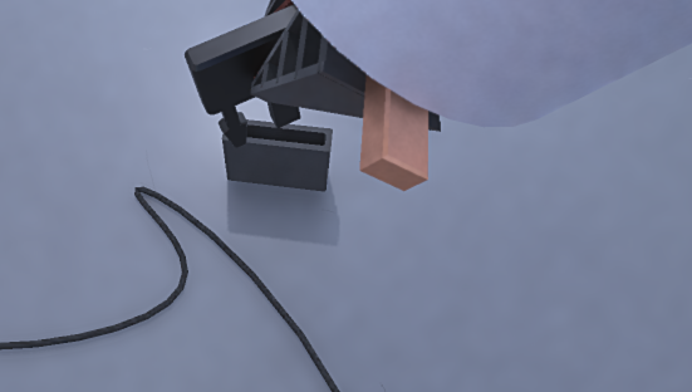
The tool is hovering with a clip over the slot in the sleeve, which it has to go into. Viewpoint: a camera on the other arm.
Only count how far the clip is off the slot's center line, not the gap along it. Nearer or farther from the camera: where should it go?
farther
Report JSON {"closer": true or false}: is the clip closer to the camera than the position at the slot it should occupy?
{"closer": true}
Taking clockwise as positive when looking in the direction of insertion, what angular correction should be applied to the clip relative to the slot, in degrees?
31°
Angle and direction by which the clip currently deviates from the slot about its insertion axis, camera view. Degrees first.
31° counterclockwise
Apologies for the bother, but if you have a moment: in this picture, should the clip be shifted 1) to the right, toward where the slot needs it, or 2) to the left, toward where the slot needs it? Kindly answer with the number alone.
2
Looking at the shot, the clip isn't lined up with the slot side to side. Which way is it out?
Right
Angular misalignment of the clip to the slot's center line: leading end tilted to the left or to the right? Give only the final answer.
right
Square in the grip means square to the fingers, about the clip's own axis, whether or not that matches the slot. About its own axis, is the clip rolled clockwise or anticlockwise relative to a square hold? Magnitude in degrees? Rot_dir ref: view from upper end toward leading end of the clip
anticlockwise, 31 degrees
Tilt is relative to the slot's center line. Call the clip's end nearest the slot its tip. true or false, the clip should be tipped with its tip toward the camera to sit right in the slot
false
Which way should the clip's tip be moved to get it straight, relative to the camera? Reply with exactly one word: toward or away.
away
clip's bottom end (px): (285, 118)
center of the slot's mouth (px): (277, 134)
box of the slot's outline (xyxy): [228, 122, 326, 145]
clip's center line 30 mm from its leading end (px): (269, 42)
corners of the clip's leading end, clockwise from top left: (229, 136), (335, 89), (342, 101), (235, 148)
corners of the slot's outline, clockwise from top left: (231, 122), (326, 133), (325, 145), (228, 135)
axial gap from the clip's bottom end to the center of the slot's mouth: 6.20 cm
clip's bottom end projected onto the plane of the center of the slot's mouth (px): (284, 221)
